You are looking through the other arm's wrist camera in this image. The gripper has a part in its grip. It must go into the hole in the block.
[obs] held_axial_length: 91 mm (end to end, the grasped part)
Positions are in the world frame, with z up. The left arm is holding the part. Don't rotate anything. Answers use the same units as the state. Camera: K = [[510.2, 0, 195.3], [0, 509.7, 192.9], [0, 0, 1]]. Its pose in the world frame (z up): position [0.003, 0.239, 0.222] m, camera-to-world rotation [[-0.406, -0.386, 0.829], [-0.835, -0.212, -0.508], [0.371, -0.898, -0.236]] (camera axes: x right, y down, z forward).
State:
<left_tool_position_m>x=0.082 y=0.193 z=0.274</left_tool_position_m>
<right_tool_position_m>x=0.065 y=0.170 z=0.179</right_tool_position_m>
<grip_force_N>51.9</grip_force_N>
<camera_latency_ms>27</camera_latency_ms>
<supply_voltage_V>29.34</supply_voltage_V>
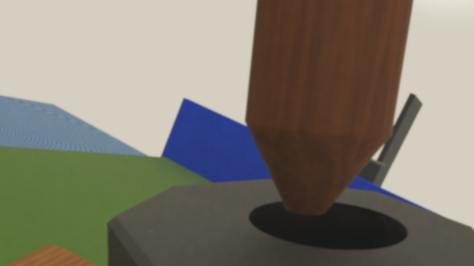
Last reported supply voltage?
29.34 V

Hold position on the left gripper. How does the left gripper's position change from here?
x=0.000 y=0.000 z=0.000

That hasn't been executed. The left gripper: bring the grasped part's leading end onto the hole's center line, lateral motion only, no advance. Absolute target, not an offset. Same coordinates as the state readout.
x=0.078 y=0.192 z=0.275
